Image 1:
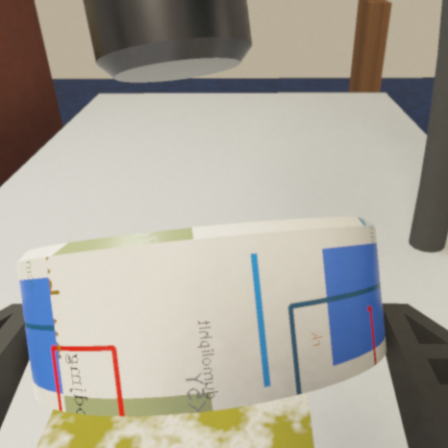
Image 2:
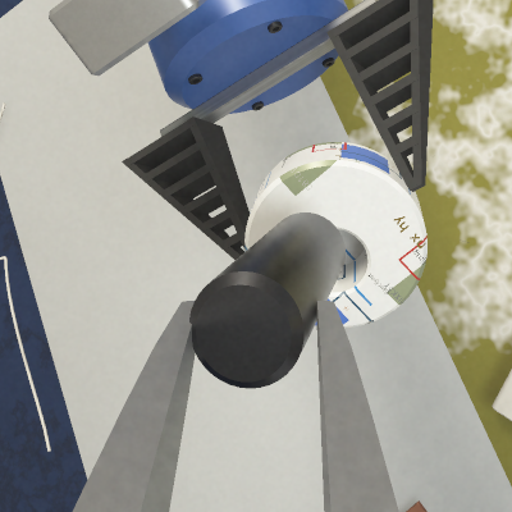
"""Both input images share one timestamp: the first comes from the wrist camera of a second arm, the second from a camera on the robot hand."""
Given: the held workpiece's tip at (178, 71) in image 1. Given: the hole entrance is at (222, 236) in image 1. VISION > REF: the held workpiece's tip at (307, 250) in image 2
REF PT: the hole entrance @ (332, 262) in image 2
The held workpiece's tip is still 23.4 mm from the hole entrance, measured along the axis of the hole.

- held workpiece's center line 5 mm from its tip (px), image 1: (171, 32)
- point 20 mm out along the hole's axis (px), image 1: (210, 124)
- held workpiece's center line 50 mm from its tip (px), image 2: (268, 300)
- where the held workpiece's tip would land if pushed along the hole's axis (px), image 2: (312, 218)
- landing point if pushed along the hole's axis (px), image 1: (196, 234)
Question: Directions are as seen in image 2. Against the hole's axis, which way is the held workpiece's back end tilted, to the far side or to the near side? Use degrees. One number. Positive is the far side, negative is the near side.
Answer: -12
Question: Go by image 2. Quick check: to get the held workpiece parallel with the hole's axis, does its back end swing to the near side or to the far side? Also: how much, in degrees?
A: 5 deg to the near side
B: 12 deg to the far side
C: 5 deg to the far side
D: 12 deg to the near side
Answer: B
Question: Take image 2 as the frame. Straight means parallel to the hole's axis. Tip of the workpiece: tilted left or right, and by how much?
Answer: Right by 7°
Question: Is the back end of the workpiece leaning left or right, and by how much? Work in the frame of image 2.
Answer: Left, 7°
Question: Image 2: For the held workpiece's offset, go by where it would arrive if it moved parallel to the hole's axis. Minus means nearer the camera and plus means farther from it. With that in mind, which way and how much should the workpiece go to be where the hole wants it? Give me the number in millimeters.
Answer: +14 mm
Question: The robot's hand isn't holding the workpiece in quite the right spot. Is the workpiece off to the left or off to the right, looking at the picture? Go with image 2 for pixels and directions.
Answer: It's off to the left.
